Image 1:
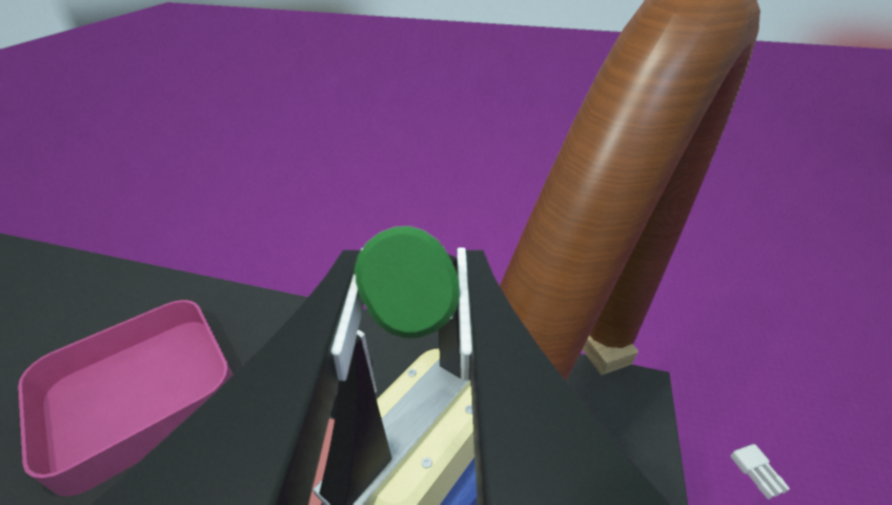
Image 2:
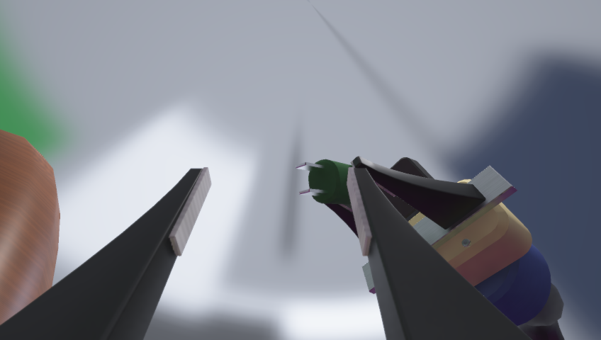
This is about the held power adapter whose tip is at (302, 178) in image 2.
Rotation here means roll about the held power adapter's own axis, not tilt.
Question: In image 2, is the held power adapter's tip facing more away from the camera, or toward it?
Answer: toward
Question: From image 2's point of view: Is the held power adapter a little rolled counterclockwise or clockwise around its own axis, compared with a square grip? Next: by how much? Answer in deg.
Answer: clockwise, 29.1°
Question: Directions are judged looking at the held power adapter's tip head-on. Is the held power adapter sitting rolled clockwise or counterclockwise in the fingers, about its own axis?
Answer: clockwise
